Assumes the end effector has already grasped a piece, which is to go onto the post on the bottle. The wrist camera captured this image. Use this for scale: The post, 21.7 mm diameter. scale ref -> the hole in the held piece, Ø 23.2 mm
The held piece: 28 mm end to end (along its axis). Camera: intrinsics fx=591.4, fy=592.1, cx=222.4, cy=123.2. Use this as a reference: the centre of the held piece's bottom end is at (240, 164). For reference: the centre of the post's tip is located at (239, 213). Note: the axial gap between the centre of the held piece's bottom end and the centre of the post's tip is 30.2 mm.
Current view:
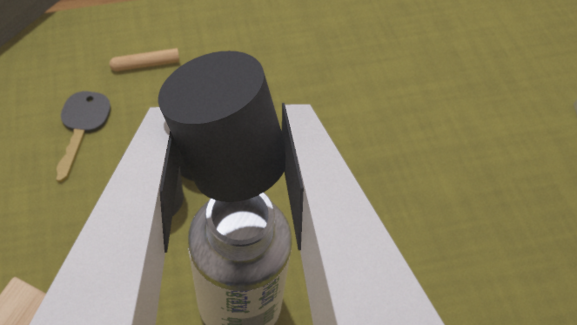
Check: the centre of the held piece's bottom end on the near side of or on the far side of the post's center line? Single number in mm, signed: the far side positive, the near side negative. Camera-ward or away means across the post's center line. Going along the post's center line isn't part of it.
-0.9

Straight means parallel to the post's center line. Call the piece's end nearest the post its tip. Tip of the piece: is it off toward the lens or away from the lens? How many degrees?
Toward the lens, 11.5°

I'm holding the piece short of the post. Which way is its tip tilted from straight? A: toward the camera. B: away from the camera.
A

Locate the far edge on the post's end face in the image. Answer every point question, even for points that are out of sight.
(240, 184)

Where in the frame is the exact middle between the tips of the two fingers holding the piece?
(230, 129)

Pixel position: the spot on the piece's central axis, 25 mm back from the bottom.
(213, 94)

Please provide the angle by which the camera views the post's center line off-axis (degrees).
27.2°

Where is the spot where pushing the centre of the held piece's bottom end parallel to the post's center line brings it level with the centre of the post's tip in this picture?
(239, 215)
